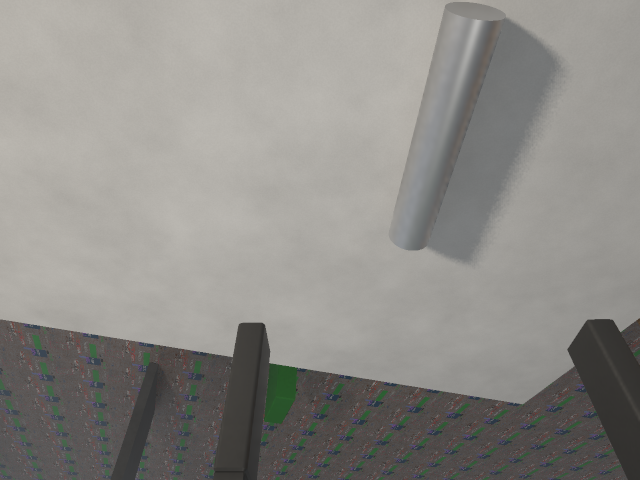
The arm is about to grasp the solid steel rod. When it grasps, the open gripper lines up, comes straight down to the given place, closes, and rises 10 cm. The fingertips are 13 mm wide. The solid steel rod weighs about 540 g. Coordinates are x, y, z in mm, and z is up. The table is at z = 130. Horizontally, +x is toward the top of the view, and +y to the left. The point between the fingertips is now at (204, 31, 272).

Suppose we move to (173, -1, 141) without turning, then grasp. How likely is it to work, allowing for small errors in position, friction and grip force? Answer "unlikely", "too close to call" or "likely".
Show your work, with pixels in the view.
Open fingertips: (350, 170) and (510, 167)
Their height above the table: 11 mm
Way in: clear.
The fingers overlap it by 15 mm from their tips.
Width at the pads: 26 mm
Once gripped, the pads press on it about 5° from head-on.
Weight: about 540 g
Center of mass: (435, 145), 16 mm horizontally from the middle of where it's gripped
The pads can hold that.
Answer: likely

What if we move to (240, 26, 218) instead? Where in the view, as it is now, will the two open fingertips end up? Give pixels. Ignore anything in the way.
(288, 132) and (565, 126)

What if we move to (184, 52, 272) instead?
(208, 371) and (485, 369)

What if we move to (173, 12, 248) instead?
(329, 330) and (564, 327)
